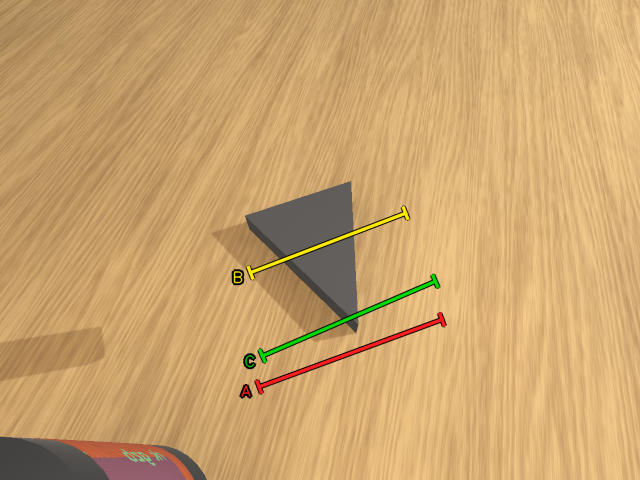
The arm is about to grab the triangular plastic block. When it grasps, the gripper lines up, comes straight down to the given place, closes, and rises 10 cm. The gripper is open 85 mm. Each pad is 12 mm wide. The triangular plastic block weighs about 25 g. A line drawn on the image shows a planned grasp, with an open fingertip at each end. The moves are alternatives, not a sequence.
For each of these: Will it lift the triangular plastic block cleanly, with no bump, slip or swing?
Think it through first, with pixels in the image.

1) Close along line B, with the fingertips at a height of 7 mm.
Open fingertips: (250, 272) and (405, 213)
Way in: clear.
The fingers overlap it by 6 mm from their tips.
Width at the pads: 39 mm
Once gripped, the pads press on it about 20° from head-on.
Weight: about 25 g
Center of mass: (316, 241), 4 mm horizontally from the middle of where it's gripped
The pads can hold that.
Answer: Yes

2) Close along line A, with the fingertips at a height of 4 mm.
Open fingertips: (259, 386) and (441, 319)
Way in: clear.
Between the pads: nothing. They close 2 mm to the side of it.
Answer: No
